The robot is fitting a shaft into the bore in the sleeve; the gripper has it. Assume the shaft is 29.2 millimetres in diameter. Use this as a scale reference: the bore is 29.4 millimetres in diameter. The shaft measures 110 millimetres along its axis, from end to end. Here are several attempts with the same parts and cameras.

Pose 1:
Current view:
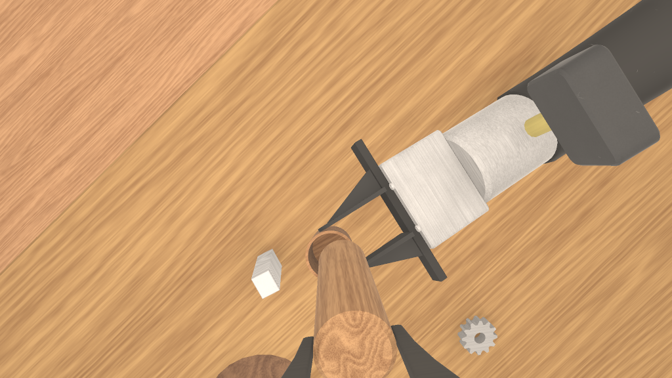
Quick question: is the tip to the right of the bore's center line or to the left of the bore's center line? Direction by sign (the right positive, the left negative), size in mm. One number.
+7
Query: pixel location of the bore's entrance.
(330, 255)

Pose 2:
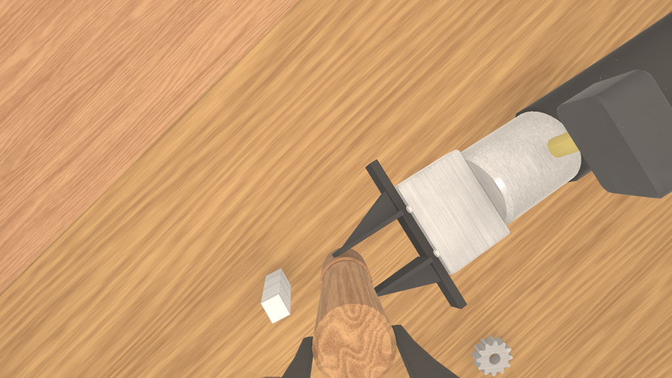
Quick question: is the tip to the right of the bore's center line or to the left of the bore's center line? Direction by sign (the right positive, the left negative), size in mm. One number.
0
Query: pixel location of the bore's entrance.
(346, 283)

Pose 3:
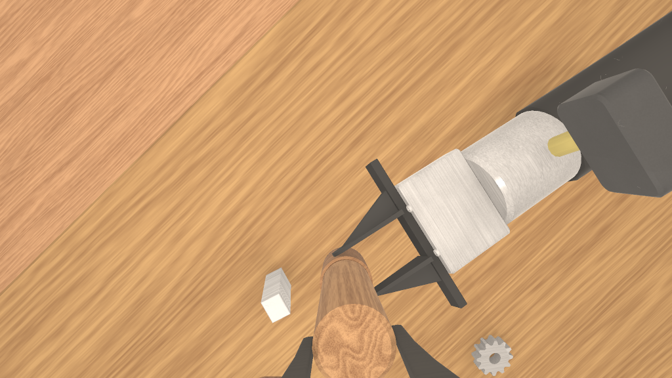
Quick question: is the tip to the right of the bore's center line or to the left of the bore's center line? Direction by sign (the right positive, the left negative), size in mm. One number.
0
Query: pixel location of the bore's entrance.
(346, 283)

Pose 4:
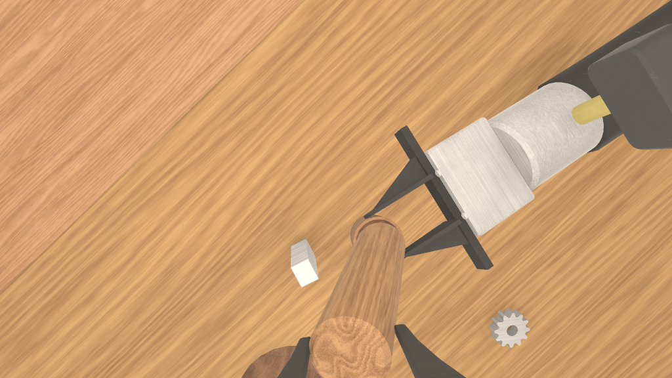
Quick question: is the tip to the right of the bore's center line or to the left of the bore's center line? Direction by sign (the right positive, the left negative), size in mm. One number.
0
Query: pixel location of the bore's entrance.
(378, 242)

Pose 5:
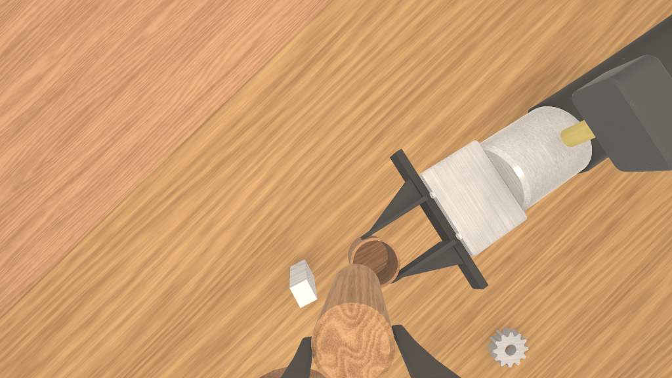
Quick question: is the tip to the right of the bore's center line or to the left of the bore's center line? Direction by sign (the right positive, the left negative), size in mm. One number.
-13
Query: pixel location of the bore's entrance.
(375, 263)
